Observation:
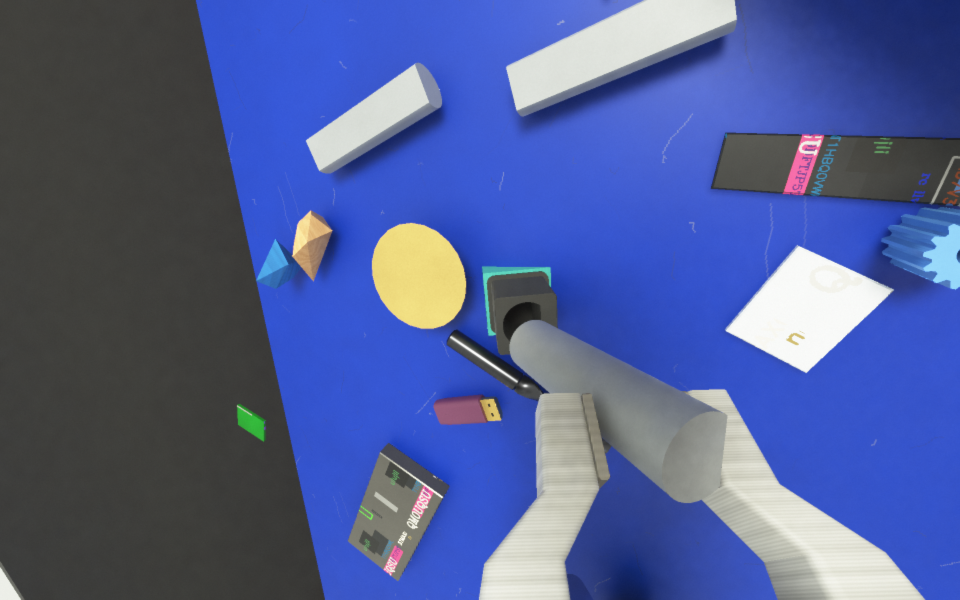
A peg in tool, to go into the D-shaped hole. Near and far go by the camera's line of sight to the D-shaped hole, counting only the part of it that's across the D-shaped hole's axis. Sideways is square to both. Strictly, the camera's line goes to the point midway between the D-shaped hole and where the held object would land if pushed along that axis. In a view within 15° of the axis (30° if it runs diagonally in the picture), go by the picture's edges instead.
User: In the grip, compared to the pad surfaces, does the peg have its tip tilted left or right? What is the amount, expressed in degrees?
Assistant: Left, 17 degrees
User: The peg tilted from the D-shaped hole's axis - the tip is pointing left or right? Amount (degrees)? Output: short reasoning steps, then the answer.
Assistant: Tip at (533,344)
50 mm back along its center line: (621,403)
If it were straight, that would be at (563,429)
The difference has a component of 63.3 px right
At about 4.02 px/mm, that's 63.3 / 4.02 = 15.7 mm
Its back end leans asin(15.7 / 50) = 18° that way, so its tip points left
Answer: Left, 18 degrees
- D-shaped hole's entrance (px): (527,325)
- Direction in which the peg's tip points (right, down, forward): [-0.31, -0.19, 0.93]
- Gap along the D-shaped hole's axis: 16.7 mm
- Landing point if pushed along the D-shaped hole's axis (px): (527,328)
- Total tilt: 18 degrees
